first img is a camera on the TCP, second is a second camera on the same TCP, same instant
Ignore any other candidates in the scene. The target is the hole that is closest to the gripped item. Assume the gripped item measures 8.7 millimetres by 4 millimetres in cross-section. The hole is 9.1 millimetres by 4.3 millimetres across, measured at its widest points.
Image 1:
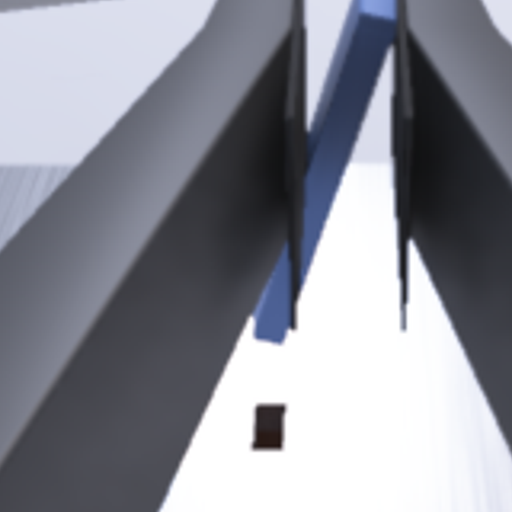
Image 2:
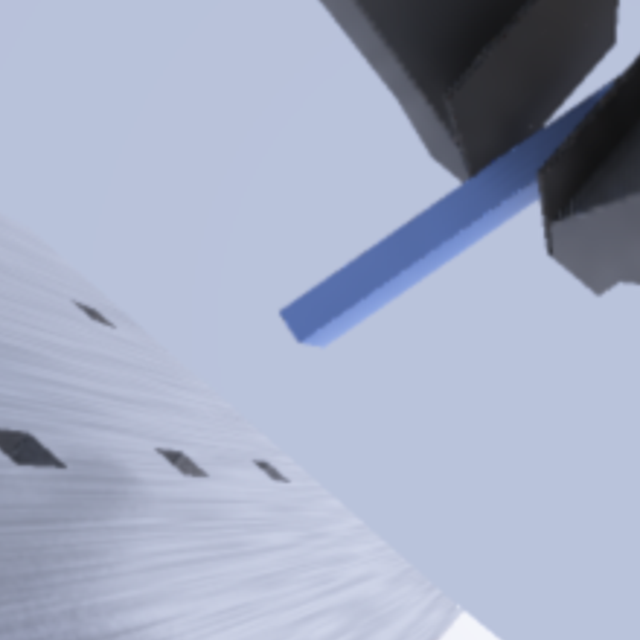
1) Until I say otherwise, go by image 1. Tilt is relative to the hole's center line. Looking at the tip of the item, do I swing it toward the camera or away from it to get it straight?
Toward
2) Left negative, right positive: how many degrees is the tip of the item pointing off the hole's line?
-15°
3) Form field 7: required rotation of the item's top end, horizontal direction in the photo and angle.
Left, 15°
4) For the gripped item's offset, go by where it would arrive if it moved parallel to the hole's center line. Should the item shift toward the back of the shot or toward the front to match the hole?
Toward the back
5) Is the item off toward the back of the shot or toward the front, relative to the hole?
Toward the front
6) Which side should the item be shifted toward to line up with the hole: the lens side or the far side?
the far side
